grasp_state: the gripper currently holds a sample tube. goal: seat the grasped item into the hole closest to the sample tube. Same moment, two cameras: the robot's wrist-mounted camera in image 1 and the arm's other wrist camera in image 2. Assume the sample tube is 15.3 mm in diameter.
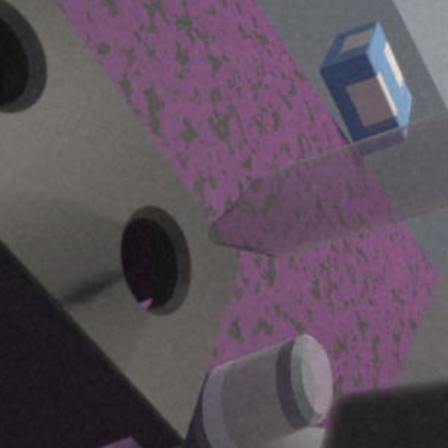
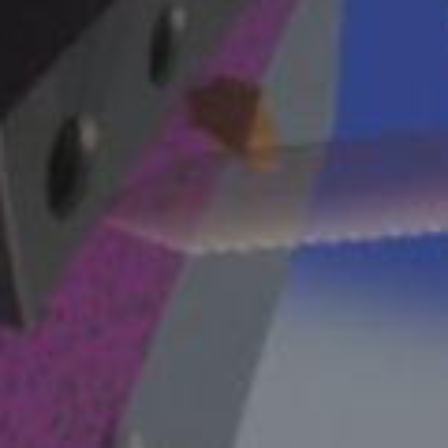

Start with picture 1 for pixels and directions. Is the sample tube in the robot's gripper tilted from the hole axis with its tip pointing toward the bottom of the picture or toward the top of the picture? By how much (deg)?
2° up
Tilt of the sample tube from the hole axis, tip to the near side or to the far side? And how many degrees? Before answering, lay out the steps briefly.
If it were straight, the sample tube would be seen about 62° from end-on
It's seen about 46° from end-on
Its rear end leans 62 - 46 = 16° to the near side, so its tip points to the far side
Final answer: 16° to the far side
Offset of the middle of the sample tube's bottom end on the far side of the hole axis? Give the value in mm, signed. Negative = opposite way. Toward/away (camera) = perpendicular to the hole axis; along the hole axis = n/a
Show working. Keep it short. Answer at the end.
Picture 1: tip at (216, 233), hole at (158, 259)
Picture 2: tip at (106, 210), hole at (71, 164)
Let g be the gap along the axis, d the offset away from picture 1's camera, and s the offset downward in picture 1
s ≈ -0.7 mm
In picture 1 it looks 9.6 mm out along the axis: 0.85 g + 0.52 d = 9.6
In picture 2 it looks 6.0 mm across the axis (down is positive): 1.0 d + 0.08 s = 6.0
Solving: g = 7.6 mm, d = 6.1 mm
Final answer: 6.1
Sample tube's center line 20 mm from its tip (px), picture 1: (306, 204)
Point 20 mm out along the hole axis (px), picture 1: (269, 218)
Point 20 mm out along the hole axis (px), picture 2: (182, 189)
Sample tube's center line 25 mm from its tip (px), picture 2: (250, 198)
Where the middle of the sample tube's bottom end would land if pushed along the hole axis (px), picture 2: (66, 201)
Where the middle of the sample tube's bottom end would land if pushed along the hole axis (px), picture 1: (177, 248)
